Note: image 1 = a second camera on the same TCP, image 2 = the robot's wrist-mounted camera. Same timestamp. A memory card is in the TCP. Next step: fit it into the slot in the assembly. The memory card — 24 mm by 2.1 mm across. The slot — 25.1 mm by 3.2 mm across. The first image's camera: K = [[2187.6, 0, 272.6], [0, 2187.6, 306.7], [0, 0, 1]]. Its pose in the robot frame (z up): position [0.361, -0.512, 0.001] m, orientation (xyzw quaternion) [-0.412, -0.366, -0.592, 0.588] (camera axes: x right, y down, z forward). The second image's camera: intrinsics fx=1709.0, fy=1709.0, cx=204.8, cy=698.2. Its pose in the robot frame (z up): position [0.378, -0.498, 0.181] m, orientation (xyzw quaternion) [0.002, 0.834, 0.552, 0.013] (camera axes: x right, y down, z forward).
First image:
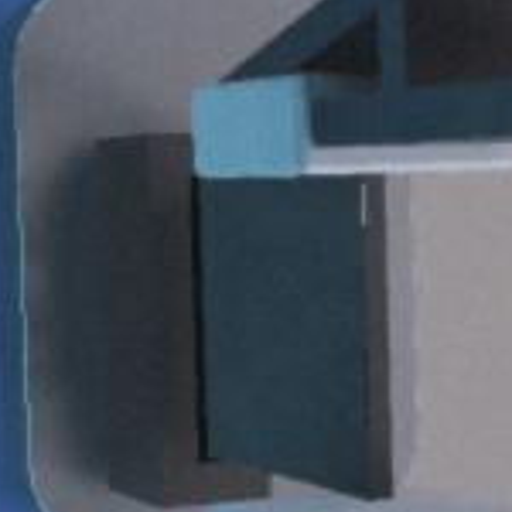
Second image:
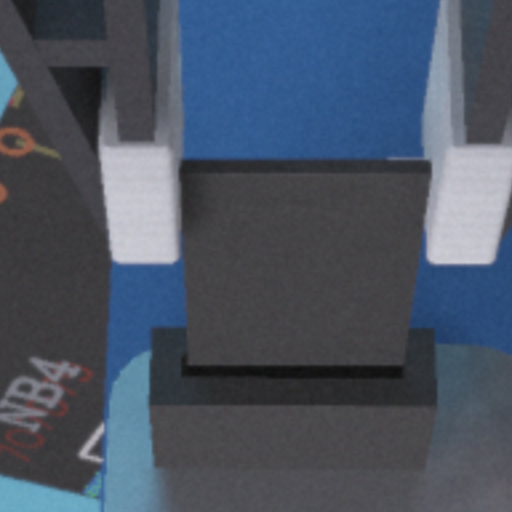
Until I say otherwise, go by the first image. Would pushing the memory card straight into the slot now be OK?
Yes. It's lined up and straight, so guide it straight in.
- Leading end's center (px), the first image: [214, 316]
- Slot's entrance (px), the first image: [210, 319]
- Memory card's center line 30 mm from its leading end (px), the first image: [366, 335]
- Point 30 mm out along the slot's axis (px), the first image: [359, 337]
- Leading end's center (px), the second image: [295, 358]
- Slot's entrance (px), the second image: [292, 366]
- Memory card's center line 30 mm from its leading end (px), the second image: [304, 179]
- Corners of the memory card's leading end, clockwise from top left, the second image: [189, 350], [402, 351], [402, 366], [188, 365]
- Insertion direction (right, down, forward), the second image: [0.02, 0.39, 0.92]
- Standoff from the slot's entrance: 1.3 mm
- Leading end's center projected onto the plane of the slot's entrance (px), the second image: [295, 365]
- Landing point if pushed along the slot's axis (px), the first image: [209, 315]
